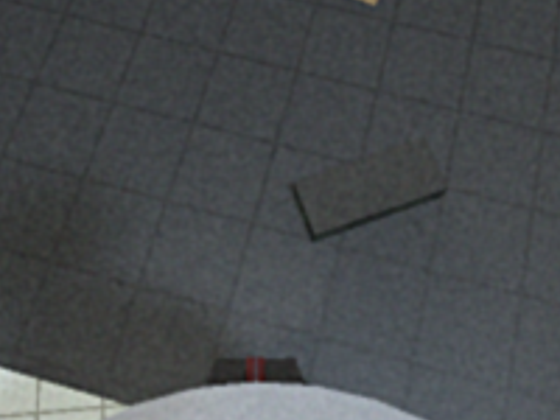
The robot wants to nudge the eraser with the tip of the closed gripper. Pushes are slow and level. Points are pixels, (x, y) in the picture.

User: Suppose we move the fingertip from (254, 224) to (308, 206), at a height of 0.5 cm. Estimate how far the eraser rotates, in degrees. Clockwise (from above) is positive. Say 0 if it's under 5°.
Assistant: 0
